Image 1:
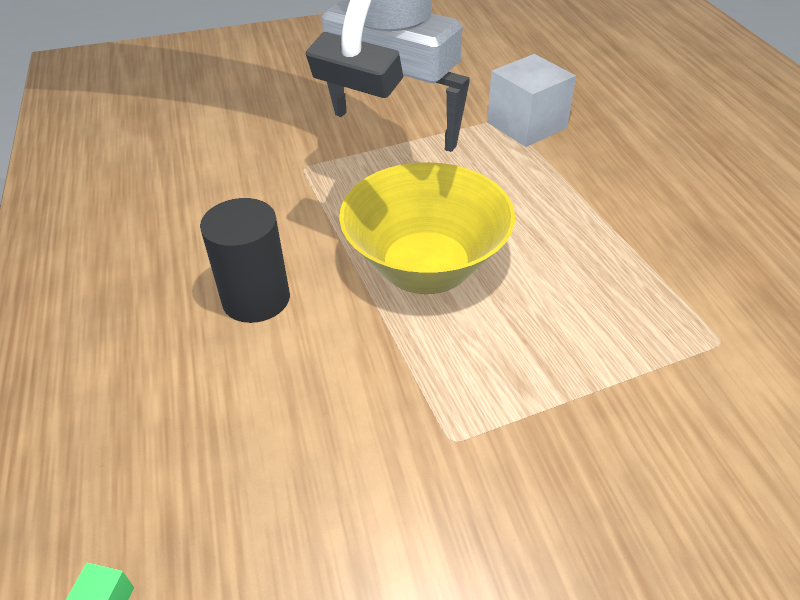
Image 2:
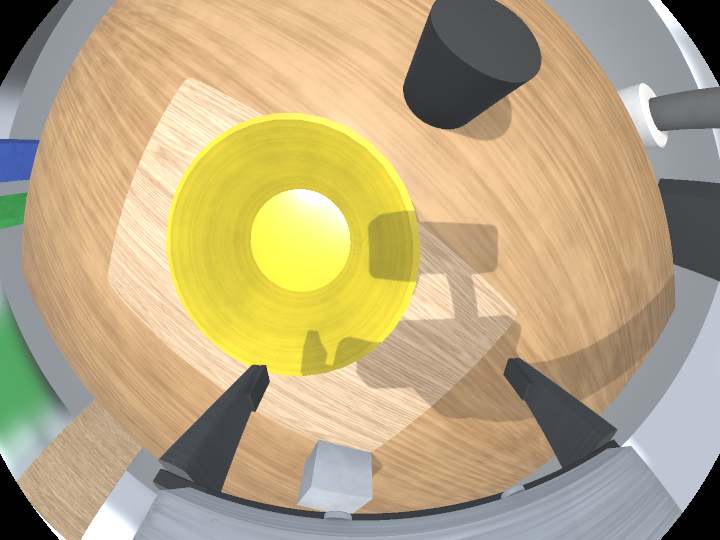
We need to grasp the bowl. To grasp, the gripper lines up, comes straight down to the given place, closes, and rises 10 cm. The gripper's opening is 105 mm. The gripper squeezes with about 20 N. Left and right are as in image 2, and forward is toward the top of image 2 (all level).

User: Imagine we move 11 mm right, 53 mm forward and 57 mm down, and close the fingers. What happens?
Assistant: It swings in the fingers, since they grip too far from its center of mass.

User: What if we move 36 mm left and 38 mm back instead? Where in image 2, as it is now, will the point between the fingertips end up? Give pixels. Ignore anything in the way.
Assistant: [313, 431]

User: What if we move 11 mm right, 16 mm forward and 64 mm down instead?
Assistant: [400, 290]
